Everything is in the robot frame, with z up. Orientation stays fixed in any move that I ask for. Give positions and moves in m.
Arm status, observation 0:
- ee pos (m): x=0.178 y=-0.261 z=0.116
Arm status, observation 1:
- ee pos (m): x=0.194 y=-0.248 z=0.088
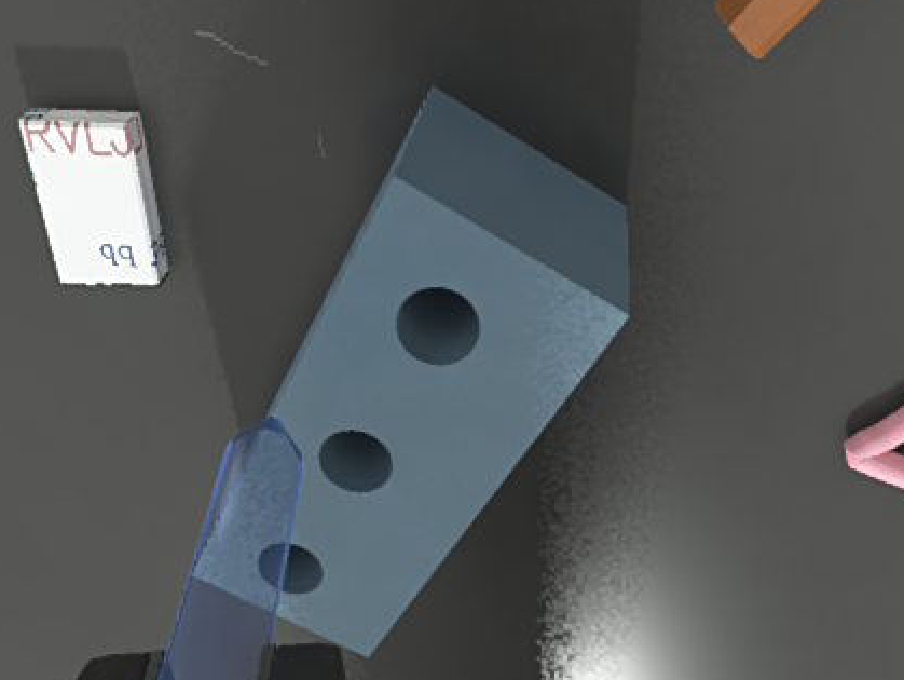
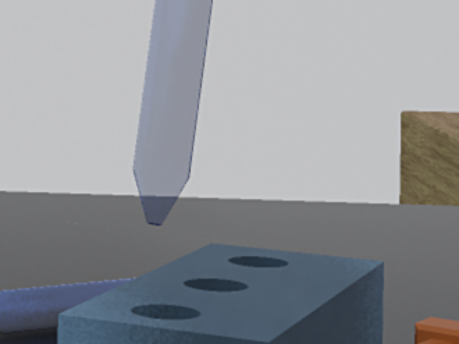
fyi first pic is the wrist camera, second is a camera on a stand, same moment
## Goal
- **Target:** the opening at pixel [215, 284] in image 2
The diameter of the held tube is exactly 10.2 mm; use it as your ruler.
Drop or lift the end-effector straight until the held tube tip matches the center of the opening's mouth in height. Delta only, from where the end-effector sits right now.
x=0.000 y=0.000 z=-0.009
